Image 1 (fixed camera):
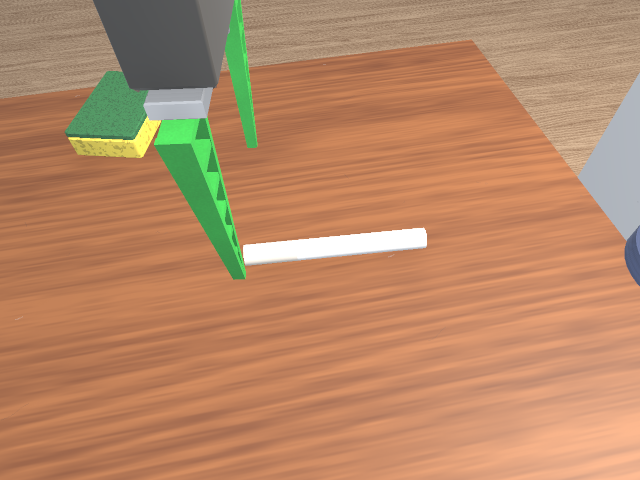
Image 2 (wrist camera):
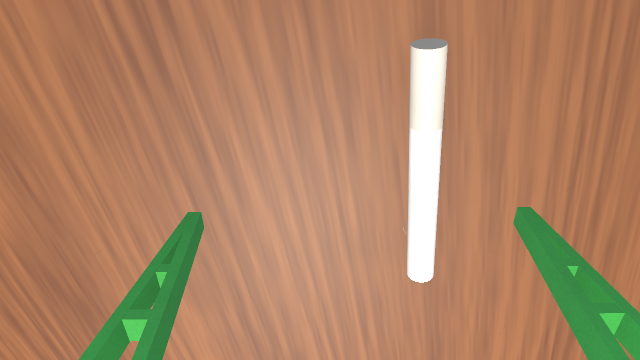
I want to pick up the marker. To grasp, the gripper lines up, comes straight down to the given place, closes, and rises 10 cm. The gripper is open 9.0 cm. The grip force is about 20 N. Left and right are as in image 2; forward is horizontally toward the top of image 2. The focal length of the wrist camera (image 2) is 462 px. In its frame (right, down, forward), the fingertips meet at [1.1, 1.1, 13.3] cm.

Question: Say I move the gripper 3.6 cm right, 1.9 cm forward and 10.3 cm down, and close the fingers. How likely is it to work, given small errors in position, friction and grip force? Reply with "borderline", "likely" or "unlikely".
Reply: likely

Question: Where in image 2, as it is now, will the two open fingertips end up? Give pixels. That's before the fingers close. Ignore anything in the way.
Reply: [323, 47] and [521, 44]

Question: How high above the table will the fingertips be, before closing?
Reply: 0.5 cm
